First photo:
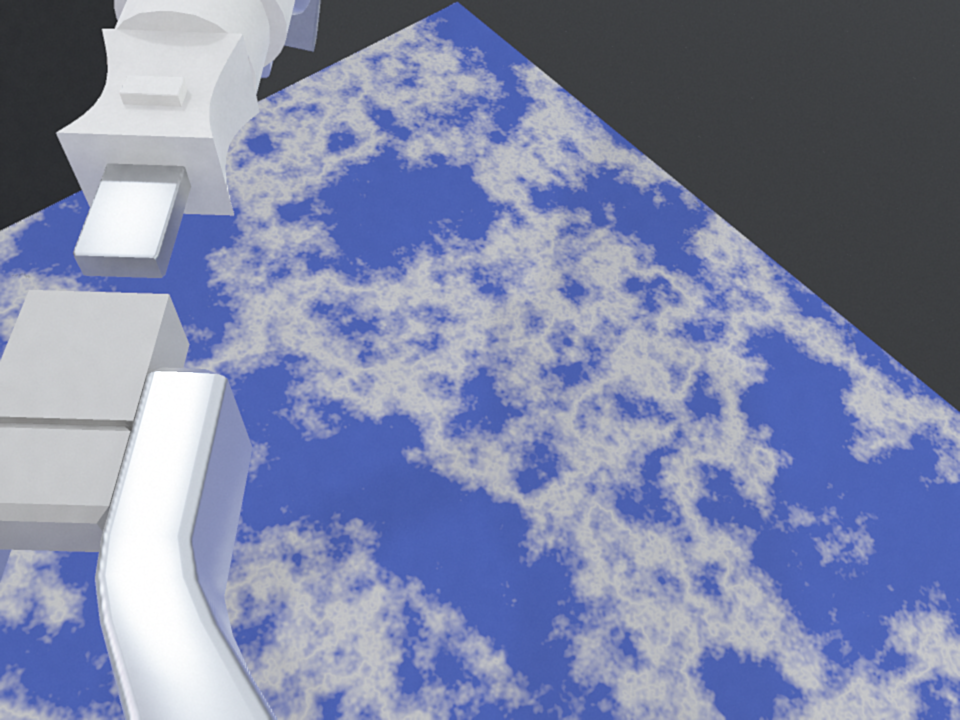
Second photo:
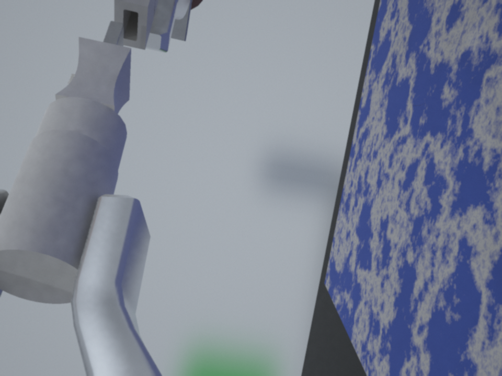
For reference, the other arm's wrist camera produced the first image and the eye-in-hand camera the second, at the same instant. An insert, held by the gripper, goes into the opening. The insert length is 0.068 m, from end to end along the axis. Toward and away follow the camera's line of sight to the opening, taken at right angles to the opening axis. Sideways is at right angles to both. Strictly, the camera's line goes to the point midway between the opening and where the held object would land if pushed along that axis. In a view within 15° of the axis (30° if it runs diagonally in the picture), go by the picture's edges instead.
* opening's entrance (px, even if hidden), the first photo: (112, 318)
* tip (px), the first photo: (118, 266)
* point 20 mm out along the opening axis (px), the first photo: (156, 181)
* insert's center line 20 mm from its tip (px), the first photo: (162, 137)
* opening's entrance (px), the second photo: (130, 25)
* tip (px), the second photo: (117, 35)
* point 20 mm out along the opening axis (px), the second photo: (114, 76)
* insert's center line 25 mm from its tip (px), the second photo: (94, 104)
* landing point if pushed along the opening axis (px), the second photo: (121, 24)
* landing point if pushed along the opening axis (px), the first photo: (106, 303)

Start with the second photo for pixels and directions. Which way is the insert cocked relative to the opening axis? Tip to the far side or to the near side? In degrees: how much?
0°

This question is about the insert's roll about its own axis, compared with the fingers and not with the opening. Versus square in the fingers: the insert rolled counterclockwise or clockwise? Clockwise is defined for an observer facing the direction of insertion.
clockwise

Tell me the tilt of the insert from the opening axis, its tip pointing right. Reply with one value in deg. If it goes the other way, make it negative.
0

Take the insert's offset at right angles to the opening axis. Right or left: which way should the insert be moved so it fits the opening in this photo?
right

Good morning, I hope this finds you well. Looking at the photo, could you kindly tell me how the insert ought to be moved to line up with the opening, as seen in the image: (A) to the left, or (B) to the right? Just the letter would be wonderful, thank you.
B

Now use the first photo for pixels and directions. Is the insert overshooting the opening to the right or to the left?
left

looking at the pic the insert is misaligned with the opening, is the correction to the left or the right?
to the right
